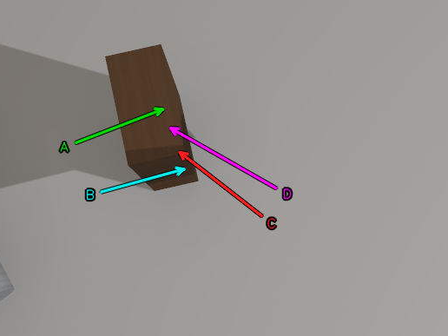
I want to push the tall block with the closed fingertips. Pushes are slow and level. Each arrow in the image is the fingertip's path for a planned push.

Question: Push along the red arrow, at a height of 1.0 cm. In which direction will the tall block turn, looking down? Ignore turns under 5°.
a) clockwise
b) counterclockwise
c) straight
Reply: a
